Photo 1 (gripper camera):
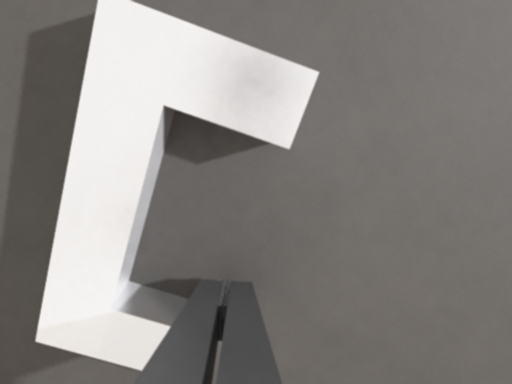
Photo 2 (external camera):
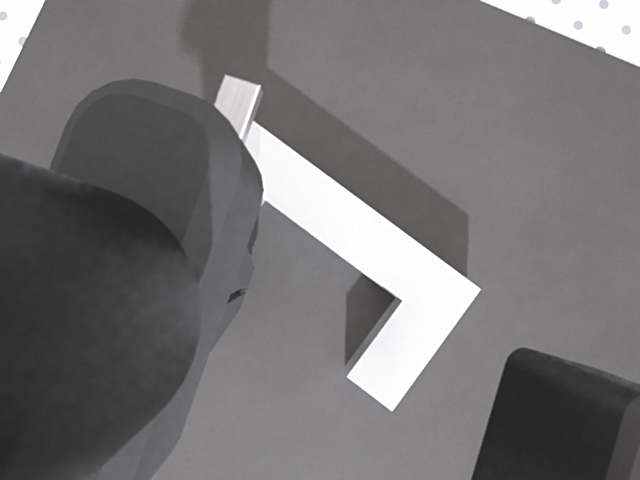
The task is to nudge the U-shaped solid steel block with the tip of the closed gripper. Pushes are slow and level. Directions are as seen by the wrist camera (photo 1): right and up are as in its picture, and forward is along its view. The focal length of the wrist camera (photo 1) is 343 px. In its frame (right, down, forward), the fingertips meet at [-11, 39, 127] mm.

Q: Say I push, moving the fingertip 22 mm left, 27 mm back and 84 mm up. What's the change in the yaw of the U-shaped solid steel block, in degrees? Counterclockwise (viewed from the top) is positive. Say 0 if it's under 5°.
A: 20

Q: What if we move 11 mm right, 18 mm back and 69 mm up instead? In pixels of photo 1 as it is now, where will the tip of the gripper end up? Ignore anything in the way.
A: [255, 97]
